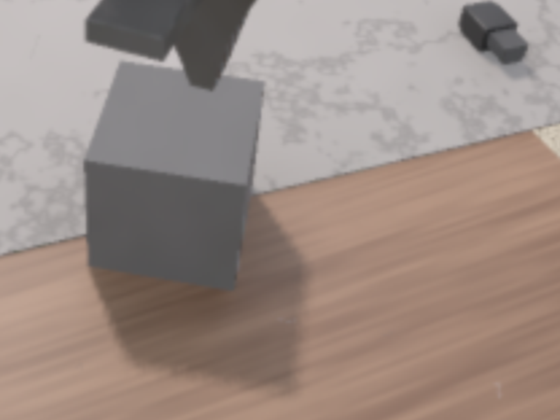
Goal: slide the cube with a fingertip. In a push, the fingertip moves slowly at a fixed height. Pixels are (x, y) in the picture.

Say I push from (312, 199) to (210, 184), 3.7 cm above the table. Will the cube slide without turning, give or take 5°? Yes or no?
No
